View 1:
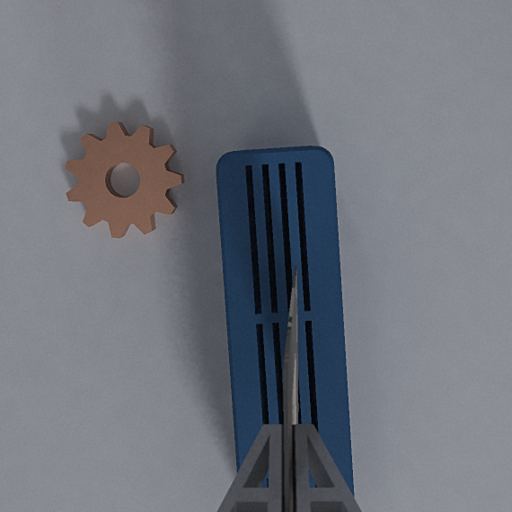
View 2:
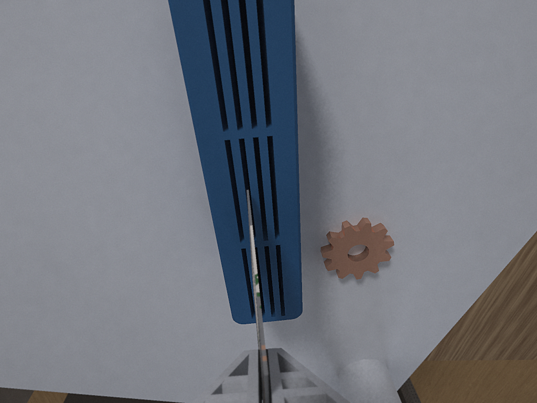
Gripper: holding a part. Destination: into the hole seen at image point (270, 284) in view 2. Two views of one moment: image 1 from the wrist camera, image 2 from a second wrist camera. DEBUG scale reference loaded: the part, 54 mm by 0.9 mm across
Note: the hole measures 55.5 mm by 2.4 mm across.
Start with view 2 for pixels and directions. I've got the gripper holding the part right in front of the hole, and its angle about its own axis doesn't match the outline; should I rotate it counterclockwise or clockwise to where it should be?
Rotate it 3° counterclockwise.
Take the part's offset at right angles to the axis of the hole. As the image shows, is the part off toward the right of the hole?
No
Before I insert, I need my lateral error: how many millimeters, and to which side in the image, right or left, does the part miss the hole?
9.0 mm, left
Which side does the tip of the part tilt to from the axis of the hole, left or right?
left
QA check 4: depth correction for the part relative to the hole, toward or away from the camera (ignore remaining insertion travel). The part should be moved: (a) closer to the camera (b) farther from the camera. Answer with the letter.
b
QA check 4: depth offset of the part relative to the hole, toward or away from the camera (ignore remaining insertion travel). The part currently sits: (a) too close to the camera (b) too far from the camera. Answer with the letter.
a
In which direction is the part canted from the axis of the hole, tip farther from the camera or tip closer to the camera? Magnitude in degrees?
0 degrees
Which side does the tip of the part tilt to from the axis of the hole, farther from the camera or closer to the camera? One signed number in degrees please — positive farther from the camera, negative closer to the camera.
0
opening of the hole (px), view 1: (269, 239)
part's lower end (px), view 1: (296, 338)
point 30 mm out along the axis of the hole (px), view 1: (266, 256)
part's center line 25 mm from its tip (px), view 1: (294, 367)
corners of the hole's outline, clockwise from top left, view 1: (261, 164), (268, 164), (278, 312), (271, 313)
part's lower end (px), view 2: (250, 237)
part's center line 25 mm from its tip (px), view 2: (253, 271)
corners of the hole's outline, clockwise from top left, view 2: (264, 246), (268, 245), (275, 316), (271, 317)
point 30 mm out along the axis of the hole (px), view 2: (274, 329)
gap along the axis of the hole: 0.28 cm
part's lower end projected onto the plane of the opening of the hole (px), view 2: (250, 234)
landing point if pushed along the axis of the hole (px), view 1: (296, 335)
